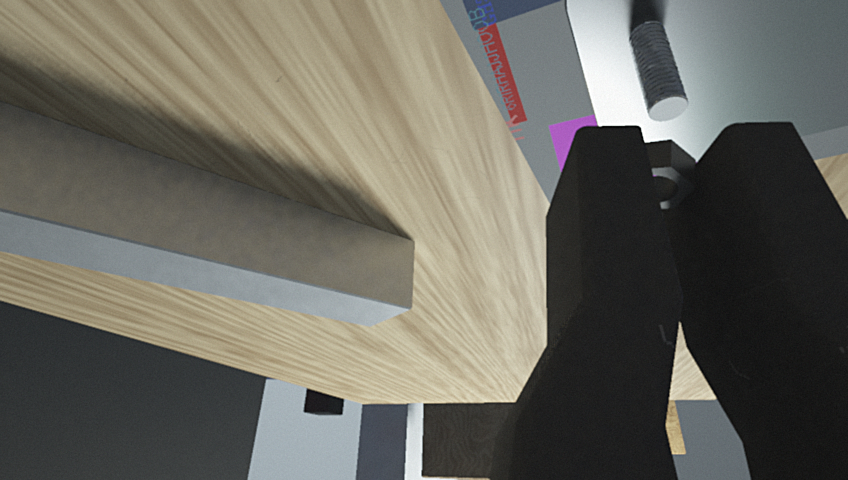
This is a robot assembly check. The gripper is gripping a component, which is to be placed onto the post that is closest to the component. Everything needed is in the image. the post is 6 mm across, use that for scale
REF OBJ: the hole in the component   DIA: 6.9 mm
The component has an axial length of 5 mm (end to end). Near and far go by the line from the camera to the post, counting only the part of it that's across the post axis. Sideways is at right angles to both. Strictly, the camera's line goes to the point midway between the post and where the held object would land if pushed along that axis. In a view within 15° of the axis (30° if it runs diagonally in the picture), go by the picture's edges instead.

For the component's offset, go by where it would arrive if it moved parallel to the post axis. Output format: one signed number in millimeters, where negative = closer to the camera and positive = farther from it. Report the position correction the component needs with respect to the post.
3

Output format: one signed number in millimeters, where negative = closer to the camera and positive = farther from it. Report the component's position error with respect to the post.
-3

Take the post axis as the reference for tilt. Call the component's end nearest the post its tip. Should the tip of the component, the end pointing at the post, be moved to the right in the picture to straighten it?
No

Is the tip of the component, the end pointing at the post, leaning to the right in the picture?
Yes

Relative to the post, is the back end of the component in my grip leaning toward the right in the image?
No

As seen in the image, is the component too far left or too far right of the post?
Too far left
